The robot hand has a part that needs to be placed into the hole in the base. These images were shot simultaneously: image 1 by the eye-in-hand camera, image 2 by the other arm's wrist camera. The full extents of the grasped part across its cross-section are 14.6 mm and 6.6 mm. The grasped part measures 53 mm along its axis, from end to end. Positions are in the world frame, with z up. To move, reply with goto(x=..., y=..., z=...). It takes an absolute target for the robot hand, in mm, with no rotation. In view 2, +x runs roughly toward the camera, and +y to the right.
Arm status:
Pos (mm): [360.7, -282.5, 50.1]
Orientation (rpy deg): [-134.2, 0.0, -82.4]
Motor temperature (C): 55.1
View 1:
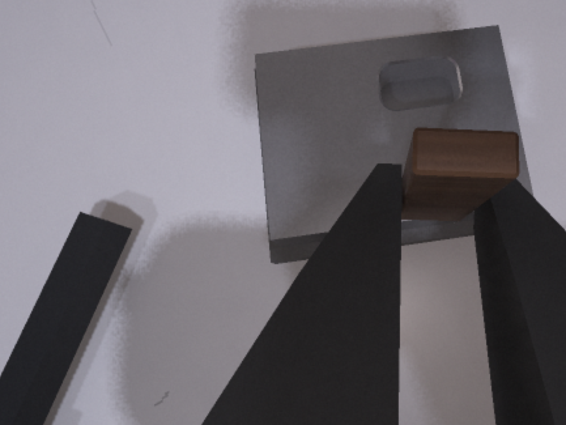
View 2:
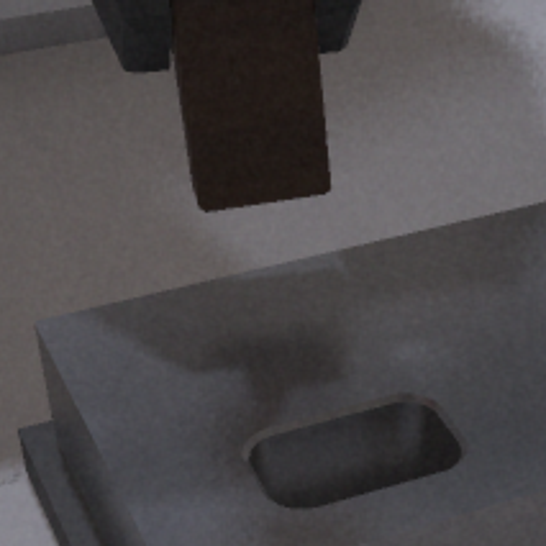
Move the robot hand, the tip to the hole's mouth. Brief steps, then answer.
Now at [360.7, -282.5, 50.1]
Move by [33.3, 7.1, -10.3]
x: 360.7 + 33.3 = 394.0
y: -282.5 + 7.1 = -275.4
z: 50.1 - 10.3 = 39.8
So: goto(x=394.0, y=-275.4, z=39.8)
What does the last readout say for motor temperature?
55.1 C
